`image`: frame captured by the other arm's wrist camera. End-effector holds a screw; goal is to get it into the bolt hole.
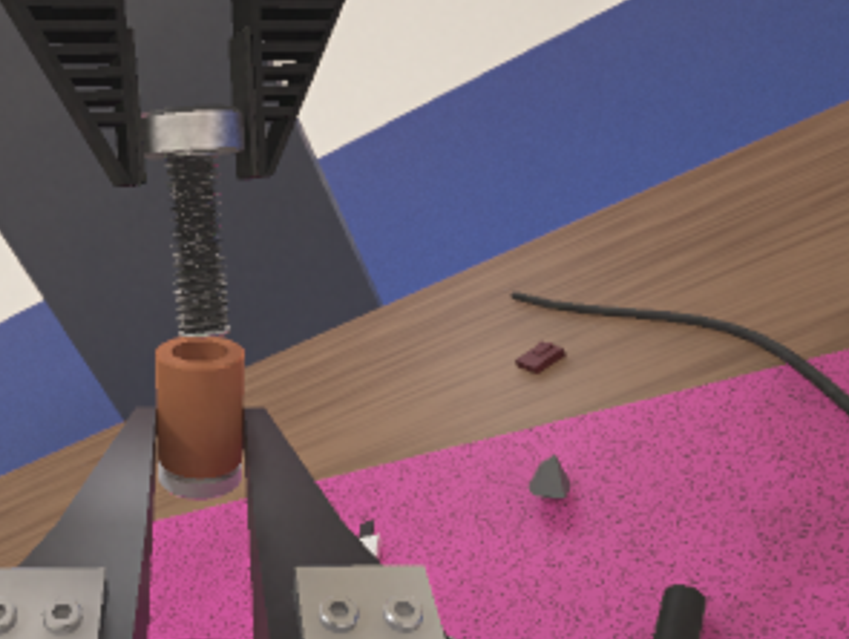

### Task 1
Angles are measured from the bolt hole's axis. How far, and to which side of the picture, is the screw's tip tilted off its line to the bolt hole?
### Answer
4° to the right
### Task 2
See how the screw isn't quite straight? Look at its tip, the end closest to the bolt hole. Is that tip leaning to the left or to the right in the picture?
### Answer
Right
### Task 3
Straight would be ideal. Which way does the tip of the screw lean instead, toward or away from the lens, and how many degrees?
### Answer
Toward the lens, 12°
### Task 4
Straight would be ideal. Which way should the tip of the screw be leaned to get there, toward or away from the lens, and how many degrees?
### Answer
Away from the lens, 12°
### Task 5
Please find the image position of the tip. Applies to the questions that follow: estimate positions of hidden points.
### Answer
[204, 334]
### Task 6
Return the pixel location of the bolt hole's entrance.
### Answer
[200, 350]
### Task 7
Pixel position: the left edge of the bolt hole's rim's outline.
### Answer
[171, 350]
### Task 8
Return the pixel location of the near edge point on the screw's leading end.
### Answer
[203, 337]
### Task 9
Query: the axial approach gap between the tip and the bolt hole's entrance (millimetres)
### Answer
4.7 mm
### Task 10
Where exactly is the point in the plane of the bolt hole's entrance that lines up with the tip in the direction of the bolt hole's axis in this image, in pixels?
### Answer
[204, 357]
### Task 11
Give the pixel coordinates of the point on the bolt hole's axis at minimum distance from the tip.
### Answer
[199, 327]
